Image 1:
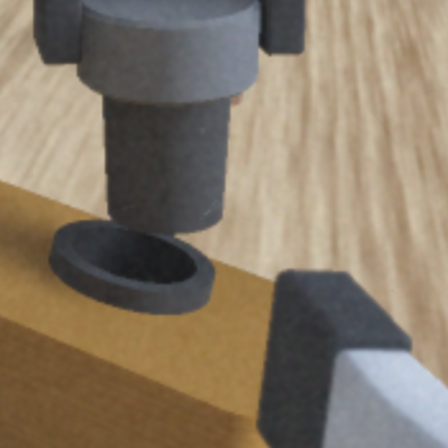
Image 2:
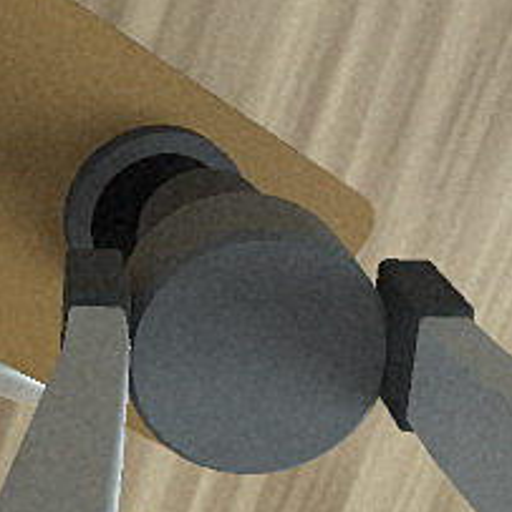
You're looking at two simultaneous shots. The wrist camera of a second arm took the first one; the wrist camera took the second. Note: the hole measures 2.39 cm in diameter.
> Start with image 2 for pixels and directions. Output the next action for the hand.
Swing the held stopper's back end 11° right, pivoting on its tip. Move the held stopper 4.3 mm left and 1.1 mm down in the image. Then slide it straight in.
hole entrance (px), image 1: (133, 254)
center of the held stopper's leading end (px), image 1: (164, 211)
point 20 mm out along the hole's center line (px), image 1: (155, 157)
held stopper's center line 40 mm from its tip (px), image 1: (167, 8)
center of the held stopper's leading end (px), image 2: (205, 233)
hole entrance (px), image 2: (161, 222)
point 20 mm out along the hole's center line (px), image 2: (203, 270)
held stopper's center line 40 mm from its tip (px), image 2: (256, 352)
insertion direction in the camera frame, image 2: [-0.23, -0.25, 0.94]
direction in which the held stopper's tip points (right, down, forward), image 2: [-0.04, -0.24, 0.97]
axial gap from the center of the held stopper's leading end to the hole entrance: 9.0 mm
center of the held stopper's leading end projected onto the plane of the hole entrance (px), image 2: (186, 213)
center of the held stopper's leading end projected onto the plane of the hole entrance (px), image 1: (154, 254)

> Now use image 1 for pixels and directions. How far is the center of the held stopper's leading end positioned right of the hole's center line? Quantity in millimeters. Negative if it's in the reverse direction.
3.8

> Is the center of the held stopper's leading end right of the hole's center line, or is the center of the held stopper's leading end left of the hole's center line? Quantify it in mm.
right, 3.8 mm
